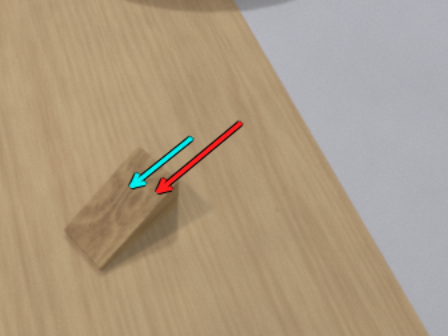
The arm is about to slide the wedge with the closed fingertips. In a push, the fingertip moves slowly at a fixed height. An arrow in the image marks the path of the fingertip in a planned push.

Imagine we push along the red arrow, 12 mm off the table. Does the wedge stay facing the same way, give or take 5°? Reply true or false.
false

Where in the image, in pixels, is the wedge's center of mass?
[130, 202]

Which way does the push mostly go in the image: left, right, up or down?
left

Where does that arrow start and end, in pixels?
From [239, 123] to [158, 190]
